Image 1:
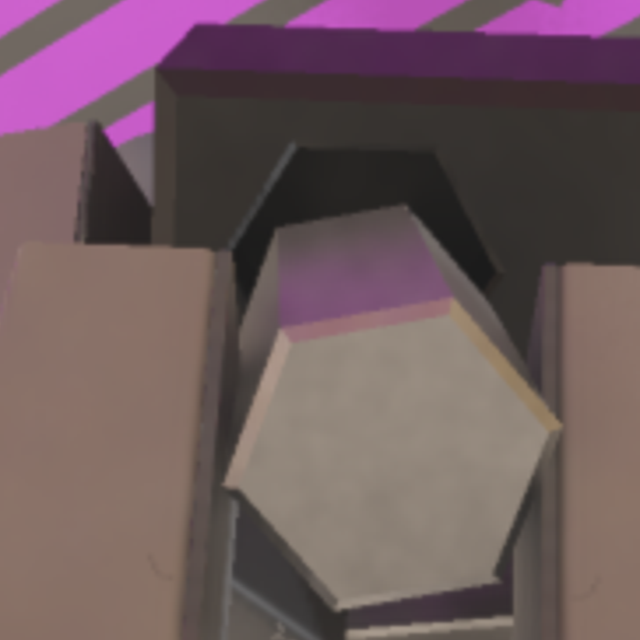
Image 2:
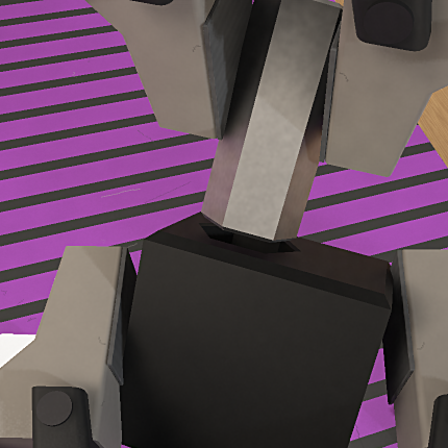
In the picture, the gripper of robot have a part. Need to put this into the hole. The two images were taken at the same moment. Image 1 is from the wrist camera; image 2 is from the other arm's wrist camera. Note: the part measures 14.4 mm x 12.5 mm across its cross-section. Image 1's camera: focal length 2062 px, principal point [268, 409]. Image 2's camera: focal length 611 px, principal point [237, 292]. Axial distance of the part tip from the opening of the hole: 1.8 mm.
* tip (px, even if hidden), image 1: [359, 322]
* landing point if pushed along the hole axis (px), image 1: [359, 316]
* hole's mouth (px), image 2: [249, 236]
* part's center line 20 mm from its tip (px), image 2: [286, 89]
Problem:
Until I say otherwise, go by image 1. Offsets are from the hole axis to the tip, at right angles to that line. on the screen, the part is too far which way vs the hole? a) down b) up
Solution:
a
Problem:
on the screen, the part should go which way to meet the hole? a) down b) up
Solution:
b
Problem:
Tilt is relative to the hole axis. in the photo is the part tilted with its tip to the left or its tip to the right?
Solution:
left
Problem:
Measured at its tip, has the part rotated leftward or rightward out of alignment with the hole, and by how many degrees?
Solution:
Leftward, 2°
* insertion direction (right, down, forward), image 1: [0.04, -0.26, 0.97]
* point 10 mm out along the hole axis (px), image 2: [264, 171]
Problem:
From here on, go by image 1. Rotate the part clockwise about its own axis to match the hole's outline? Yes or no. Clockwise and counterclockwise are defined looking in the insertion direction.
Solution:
yes
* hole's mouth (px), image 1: [360, 267]
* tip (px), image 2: [247, 228]
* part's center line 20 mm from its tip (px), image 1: [378, 401]
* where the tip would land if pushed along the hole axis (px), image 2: [245, 240]
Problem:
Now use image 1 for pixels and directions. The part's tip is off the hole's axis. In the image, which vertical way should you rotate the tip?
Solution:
Up
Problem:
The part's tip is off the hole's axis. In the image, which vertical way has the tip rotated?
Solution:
Down
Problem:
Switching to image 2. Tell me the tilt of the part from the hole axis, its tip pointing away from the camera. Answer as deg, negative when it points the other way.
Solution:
-2
